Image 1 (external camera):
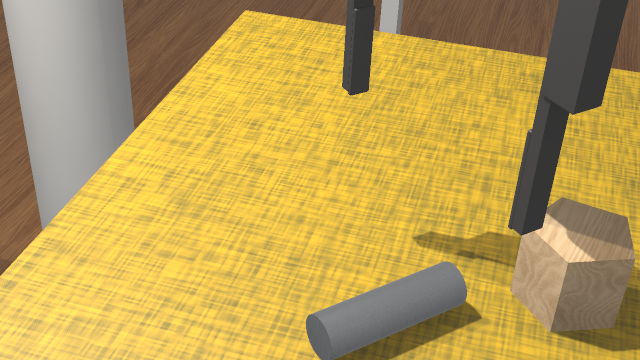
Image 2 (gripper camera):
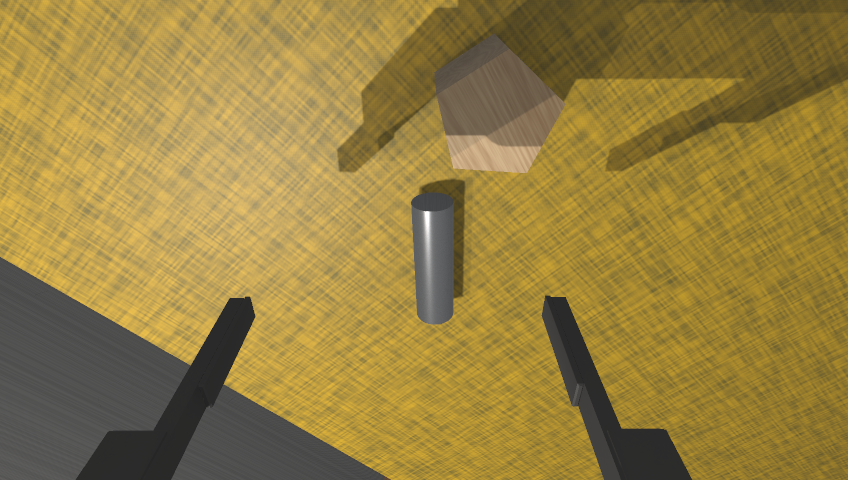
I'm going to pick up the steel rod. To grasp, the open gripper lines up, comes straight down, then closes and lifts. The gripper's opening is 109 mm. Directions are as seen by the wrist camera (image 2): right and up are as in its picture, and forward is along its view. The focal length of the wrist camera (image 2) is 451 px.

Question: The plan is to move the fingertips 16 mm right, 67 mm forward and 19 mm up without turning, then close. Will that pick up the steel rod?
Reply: Yes.
